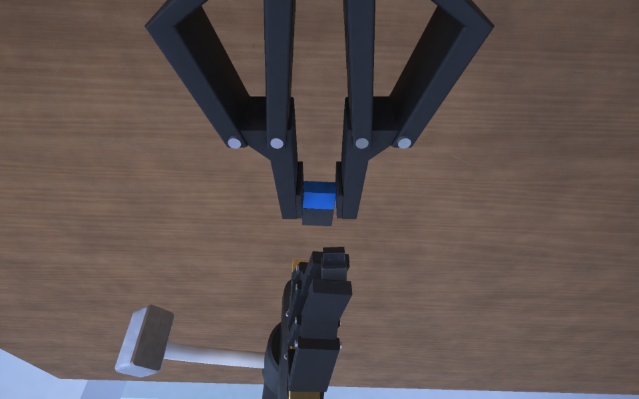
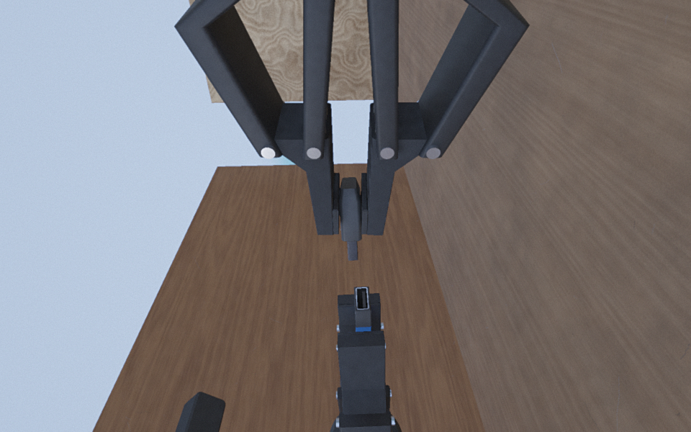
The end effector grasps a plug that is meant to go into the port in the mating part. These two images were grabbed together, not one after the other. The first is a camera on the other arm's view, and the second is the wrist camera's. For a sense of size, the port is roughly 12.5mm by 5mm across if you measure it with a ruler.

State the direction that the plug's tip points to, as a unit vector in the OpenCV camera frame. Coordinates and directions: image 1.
[-0.04, -0.69, -0.72]
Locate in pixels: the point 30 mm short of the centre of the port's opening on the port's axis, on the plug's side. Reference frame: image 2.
(360, 254)
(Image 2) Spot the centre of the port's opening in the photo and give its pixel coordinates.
(362, 298)
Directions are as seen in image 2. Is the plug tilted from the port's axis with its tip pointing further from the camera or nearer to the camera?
Nearer
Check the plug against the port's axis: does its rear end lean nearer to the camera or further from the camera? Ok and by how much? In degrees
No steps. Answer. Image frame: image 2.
Further, 6°
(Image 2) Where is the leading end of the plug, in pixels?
(353, 252)
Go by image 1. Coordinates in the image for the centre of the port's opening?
(316, 220)
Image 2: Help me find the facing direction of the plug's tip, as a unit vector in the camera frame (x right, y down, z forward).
[0.06, 0.83, 0.55]
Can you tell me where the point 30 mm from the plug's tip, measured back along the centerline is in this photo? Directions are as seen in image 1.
(334, 278)
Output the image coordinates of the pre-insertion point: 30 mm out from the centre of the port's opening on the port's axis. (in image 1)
(313, 253)
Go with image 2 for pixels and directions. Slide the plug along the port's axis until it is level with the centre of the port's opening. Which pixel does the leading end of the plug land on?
(354, 281)
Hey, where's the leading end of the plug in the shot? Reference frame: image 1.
(333, 250)
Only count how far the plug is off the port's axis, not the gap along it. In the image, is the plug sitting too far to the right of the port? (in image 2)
No
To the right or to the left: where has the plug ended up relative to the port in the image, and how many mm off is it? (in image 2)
To the left, 3 mm
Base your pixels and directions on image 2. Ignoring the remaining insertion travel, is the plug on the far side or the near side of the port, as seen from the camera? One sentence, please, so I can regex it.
It is on the far side.
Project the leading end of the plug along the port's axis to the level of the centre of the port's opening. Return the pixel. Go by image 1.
(337, 226)
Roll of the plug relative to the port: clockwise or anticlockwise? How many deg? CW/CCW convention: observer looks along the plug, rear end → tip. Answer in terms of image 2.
Clockwise, 2°
